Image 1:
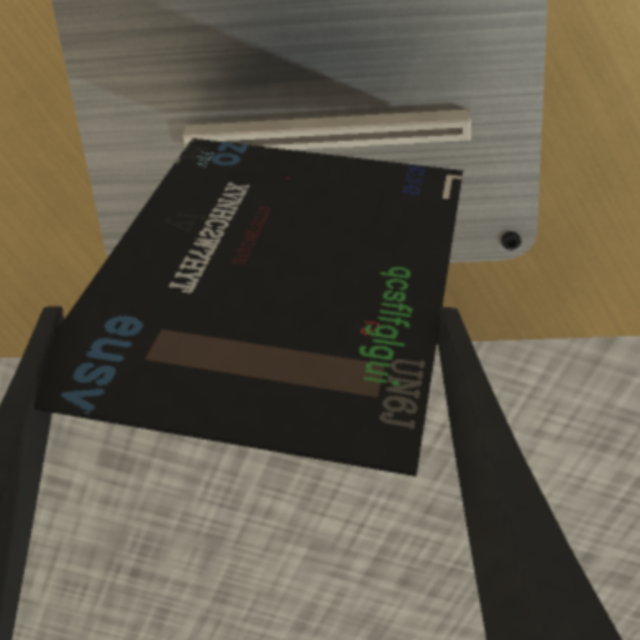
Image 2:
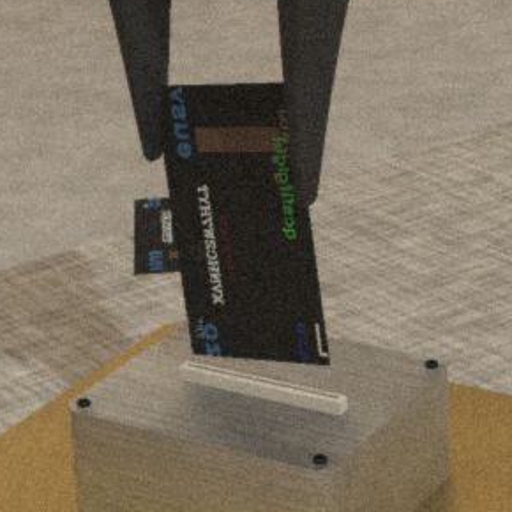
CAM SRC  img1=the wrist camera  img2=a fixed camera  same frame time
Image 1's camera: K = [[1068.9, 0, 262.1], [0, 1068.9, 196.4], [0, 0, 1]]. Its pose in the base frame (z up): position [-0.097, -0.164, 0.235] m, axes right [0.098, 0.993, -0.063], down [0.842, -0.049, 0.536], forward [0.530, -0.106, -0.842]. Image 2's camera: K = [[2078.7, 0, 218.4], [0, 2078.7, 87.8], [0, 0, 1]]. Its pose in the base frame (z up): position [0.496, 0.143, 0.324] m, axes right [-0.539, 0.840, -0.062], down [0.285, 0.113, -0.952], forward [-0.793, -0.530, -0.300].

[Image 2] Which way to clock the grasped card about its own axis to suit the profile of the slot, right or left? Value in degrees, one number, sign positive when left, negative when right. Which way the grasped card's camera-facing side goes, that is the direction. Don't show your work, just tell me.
-6.2

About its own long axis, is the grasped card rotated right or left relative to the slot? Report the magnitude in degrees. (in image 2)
Left, 6.2 deg

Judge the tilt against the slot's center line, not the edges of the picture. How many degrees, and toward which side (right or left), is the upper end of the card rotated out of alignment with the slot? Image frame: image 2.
4.4° to the left

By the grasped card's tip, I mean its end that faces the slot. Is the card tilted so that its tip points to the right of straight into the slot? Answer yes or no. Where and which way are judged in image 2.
yes

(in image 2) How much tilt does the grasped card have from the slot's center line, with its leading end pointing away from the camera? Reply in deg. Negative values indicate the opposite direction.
-9.8

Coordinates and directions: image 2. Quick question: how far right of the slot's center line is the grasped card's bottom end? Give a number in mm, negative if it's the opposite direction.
0.0
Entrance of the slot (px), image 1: [325, 138]
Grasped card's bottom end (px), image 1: [324, 155]
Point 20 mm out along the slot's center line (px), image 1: [324, 191]
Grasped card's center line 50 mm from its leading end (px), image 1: [267, 289]
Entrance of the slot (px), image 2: [260, 380]
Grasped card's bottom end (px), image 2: [259, 359]
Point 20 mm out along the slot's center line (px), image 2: [257, 320]
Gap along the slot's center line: 6.9 mm
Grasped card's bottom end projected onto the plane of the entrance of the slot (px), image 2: [260, 380]
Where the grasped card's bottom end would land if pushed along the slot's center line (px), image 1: [325, 138]

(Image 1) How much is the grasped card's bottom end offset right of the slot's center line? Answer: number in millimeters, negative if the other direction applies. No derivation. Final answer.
-0.1

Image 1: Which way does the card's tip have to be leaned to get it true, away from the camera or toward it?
Toward

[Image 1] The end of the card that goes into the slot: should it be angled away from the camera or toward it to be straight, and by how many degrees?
Toward the camera, 4.9°
